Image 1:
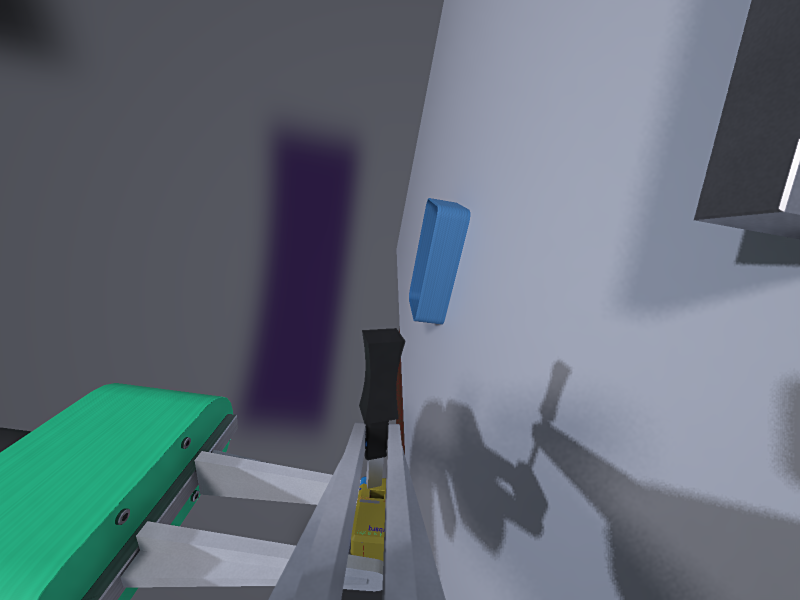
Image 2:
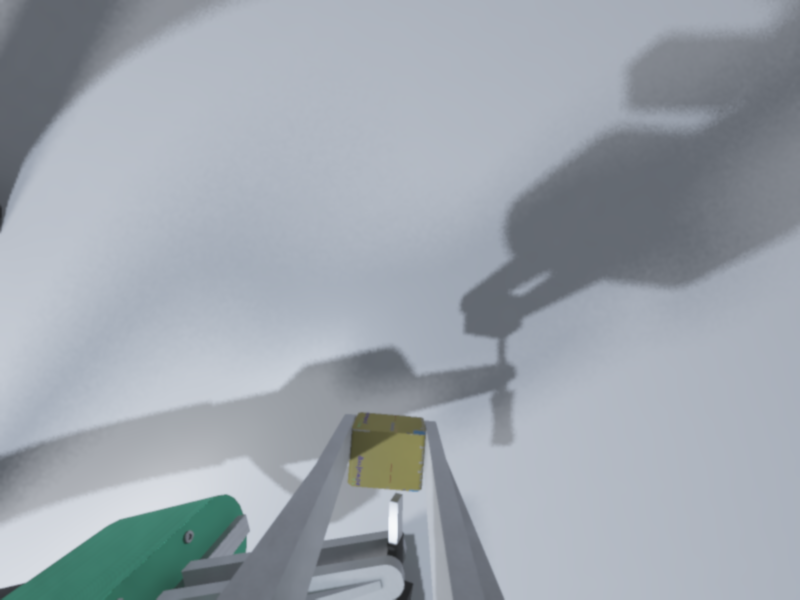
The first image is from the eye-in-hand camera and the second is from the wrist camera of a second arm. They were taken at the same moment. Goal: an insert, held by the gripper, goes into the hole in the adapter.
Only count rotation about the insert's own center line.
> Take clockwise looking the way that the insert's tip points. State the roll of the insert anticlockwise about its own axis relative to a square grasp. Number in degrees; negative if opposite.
17.2
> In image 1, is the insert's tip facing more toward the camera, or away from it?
away
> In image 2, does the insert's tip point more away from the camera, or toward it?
toward
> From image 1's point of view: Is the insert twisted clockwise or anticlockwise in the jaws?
anticlockwise
